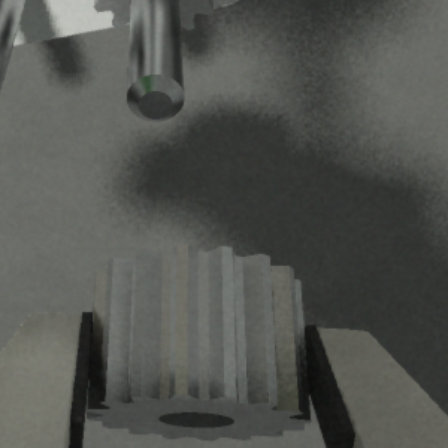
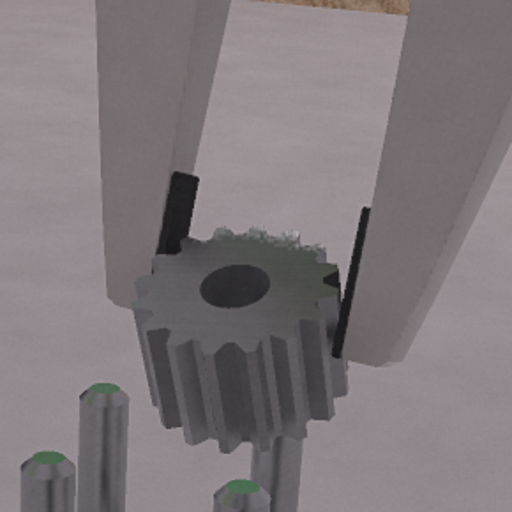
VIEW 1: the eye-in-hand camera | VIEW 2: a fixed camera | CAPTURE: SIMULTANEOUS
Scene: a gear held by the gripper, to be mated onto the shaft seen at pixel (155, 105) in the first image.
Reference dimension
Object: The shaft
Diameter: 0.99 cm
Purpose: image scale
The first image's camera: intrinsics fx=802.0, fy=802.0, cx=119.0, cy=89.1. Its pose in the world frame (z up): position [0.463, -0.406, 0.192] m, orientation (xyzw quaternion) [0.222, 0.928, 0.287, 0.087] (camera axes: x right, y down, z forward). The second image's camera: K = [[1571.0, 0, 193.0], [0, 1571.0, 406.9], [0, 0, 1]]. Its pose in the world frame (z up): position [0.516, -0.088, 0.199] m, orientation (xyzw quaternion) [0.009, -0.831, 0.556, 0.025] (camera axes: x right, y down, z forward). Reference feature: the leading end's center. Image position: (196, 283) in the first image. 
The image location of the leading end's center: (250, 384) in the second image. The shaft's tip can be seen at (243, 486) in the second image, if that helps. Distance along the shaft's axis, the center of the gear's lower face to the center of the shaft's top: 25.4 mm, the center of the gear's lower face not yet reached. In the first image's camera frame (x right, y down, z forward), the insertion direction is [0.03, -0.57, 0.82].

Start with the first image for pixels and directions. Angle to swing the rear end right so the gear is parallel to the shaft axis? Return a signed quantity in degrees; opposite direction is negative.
2.3
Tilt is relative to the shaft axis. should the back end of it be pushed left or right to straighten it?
right
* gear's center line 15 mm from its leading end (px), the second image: (238, 310)
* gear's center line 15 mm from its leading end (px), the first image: (196, 385)
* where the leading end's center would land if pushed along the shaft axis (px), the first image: (189, 174)
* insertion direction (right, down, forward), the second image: [-0.05, 0.92, 0.38]
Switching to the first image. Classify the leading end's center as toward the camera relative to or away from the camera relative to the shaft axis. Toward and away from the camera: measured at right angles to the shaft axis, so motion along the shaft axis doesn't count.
away
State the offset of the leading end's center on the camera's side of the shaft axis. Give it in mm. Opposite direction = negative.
-15
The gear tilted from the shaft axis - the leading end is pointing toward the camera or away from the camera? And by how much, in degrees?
toward, 22.1°
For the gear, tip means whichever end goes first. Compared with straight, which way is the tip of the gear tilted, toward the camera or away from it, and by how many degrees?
Toward the camera, 22.1°
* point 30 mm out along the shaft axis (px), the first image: (155, 233)
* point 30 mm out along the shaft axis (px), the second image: (254, 322)
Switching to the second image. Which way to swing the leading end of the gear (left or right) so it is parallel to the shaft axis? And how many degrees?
left, 9.5°
